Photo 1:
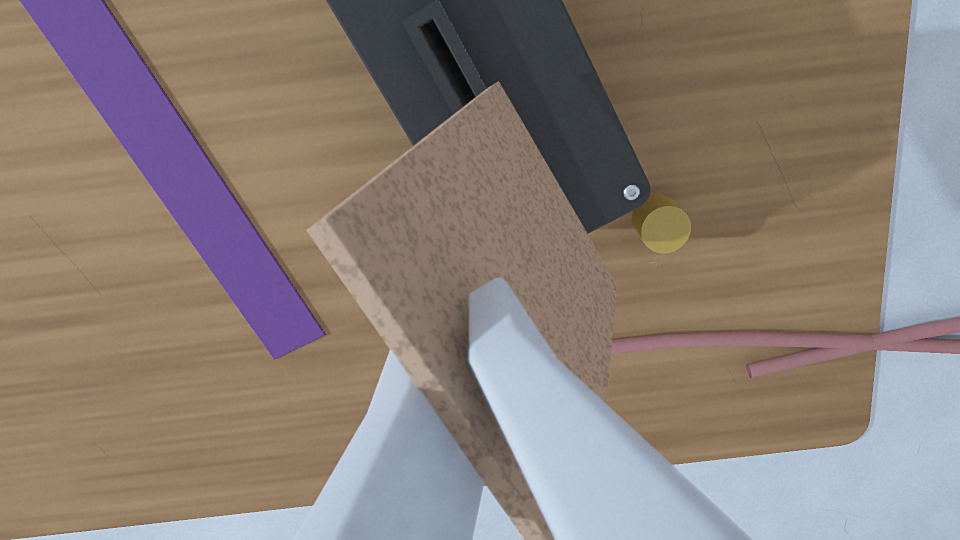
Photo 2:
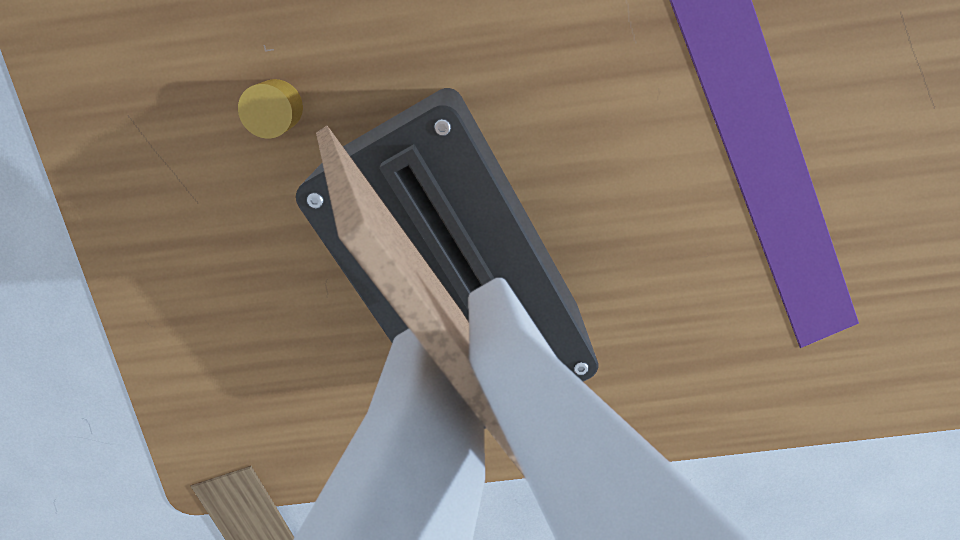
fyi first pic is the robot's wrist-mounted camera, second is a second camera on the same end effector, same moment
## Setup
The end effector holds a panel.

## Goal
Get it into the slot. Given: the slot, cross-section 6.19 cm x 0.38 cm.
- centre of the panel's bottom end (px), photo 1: [555, 190]
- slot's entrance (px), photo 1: [487, 134]
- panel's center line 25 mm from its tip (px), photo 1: [541, 224]
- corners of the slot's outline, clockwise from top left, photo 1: [419, 27], [432, 18], [548, 229], [536, 236]
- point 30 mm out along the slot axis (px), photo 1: [490, 158]
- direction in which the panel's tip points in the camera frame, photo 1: [0.22, -0.41, 0.89]
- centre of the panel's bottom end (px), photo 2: [393, 228]
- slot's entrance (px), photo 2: [460, 264]
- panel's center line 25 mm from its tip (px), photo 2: [408, 255]
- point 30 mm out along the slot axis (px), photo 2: [458, 309]
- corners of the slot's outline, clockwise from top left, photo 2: [395, 172], [408, 165], [518, 347], [507, 353]
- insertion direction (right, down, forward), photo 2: [-0.01, -0.37, 0.93]
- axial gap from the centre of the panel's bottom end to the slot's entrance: 7.5 mm
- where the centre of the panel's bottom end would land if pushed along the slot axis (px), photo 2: [396, 219]
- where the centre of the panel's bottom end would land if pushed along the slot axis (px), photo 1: [551, 183]
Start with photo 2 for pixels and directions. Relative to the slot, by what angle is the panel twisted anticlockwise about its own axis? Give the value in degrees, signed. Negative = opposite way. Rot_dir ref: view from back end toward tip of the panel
2.8
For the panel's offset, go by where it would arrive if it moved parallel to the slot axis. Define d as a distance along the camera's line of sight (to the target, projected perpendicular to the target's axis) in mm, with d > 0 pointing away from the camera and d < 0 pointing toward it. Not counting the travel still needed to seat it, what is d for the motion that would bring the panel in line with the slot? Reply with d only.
9.6
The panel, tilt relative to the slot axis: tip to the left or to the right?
left
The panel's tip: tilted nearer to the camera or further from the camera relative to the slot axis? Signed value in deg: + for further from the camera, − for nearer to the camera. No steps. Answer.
5.8
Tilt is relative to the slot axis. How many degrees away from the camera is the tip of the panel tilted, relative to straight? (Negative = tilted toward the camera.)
5.8°
